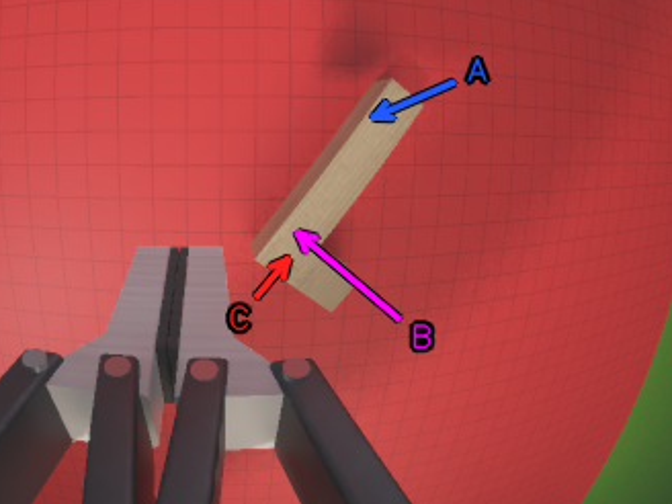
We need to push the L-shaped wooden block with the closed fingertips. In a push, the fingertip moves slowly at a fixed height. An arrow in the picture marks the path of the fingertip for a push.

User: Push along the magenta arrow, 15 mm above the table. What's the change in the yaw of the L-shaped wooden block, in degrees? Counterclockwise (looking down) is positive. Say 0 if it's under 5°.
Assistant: -33
